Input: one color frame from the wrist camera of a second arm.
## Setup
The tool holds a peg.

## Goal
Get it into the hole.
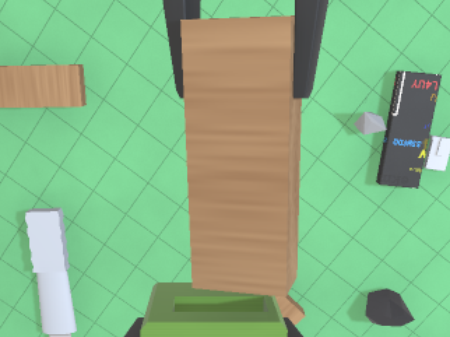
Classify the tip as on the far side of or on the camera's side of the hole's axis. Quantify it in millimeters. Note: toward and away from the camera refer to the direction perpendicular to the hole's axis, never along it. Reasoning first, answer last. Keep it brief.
Tip at (245, 282), hole at (219, 304)
Gap along the axis ≈ 6.4 mm
Pushed straight in, it lands at (244, 306)
Its miss has a component of 2.7 px towards the camera
Scale that way ≈ 1.15 px/mm
Offset = 2.7 / 1.15 = 2.3 mm
Final answer: 2.3 mm to the camera's side

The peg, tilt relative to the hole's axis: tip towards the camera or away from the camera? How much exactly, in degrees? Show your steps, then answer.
If it were straight, the peg would be seen about 75° from end-on
It's seen about 68° from end-on
Its back end leans 75 - 68 = 7° towards the camera, so its tip points away from the camera
Final answer: 7 degrees away

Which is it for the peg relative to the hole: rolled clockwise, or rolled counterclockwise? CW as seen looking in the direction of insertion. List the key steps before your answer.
Across its tip, its midline runs from (201, 278) to (291, 286)
Matched to the hole, that would run from (198, 283) to (292, 280)
So it's rolled about 19° clockwise
Final answer: Clockwise

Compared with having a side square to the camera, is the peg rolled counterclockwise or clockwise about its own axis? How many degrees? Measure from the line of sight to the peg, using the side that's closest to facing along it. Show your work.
Across its tip, its midline runs from (201, 278) to (291, 286)
Square to the camera, that would run from (198, 282) to (292, 281)
So it's rolled about 15° clockwise
Final answer: 15 degrees clockwise

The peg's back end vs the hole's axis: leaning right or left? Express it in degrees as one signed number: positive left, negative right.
2

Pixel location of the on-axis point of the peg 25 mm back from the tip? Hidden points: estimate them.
(244, 182)

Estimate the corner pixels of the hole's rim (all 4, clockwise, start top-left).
(174, 296), (263, 296), (268, 312), (172, 312)

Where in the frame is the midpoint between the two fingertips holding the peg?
(243, 98)

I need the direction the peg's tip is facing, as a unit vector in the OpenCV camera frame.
[0.03, 0.91, 0.41]

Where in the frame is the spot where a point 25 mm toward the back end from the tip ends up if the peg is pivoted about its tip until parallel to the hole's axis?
(247, 180)
